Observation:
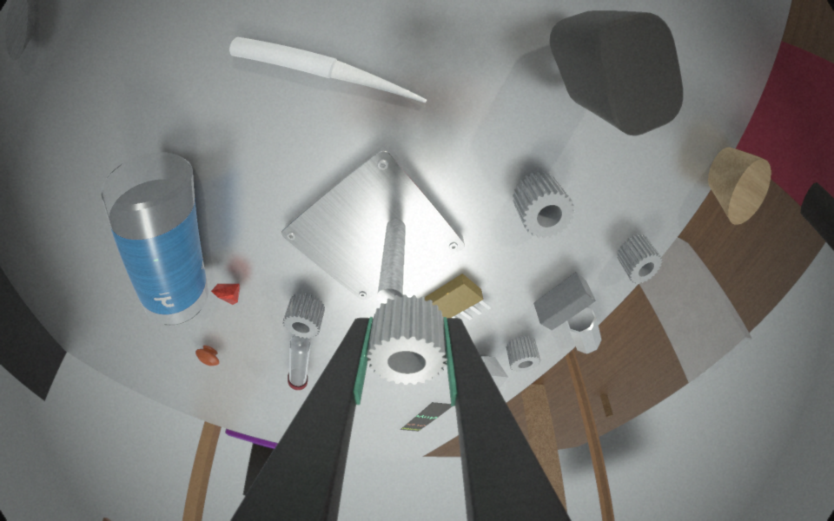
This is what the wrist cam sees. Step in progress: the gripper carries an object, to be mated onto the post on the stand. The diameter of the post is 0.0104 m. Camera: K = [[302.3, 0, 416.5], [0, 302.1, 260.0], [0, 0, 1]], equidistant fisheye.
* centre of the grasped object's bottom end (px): (408, 320)
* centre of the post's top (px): (390, 297)
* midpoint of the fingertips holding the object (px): (408, 323)
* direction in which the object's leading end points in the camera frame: [0.01, -0.54, 0.84]
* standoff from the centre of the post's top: 9.4 mm
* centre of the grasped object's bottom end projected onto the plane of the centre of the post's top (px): (408, 301)
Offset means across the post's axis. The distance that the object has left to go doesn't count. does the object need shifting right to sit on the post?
no
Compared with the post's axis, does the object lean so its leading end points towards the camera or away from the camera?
away
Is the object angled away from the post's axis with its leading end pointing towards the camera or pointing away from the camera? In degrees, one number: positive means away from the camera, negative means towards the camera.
9
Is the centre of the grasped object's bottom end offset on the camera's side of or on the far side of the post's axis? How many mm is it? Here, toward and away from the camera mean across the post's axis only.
far side, 2.1 mm
